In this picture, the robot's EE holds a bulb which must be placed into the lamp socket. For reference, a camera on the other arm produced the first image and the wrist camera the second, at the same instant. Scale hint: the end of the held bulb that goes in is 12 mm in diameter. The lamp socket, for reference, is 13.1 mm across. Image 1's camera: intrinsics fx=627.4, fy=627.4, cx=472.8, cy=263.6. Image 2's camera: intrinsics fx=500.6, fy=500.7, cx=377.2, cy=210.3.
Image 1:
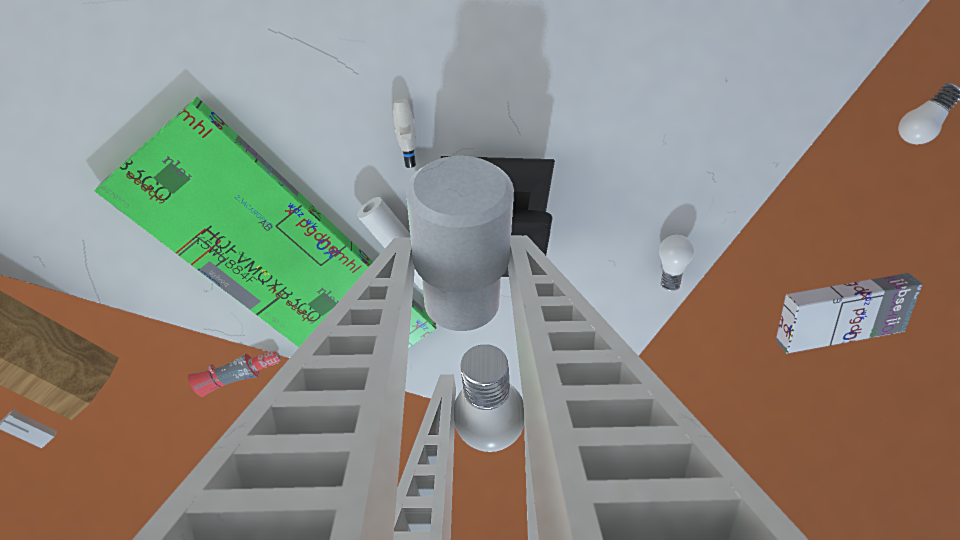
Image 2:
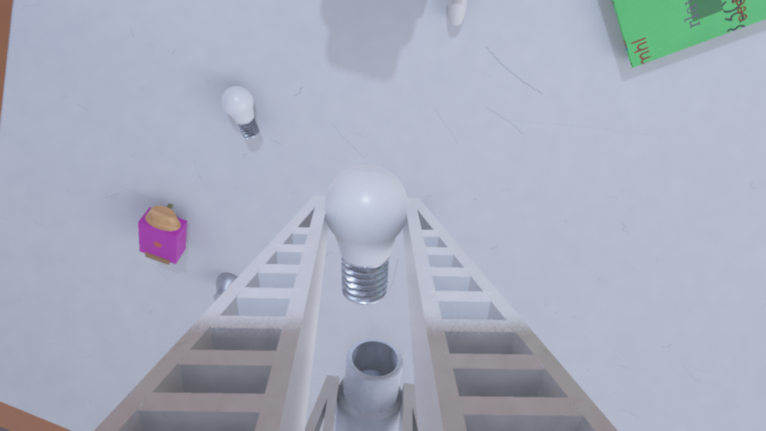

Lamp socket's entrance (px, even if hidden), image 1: x=461, y=301
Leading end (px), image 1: x=484, y=363
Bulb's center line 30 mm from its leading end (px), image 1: x=490, y=423
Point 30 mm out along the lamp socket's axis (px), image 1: x=463, y=378
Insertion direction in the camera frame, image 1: [0.00, -0.68, -0.73]
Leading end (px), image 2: x=364, y=290
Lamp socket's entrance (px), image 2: x=374, y=358
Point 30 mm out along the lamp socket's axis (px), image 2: x=386, y=272
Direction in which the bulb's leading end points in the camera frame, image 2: [-0.03, 0.87, 0.49]
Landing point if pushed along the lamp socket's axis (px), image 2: x=357, y=356
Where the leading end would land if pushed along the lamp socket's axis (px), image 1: x=485, y=301

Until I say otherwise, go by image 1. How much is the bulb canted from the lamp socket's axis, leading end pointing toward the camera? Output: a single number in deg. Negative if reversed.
0

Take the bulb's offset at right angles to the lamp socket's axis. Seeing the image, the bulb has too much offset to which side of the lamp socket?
The right

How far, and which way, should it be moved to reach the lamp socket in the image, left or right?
5.1 mm left

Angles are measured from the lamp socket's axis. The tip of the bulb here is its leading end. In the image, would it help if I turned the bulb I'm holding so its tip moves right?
Yes

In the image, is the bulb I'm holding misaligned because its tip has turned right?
No

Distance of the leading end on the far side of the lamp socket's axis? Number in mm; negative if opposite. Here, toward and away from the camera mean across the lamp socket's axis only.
0.2
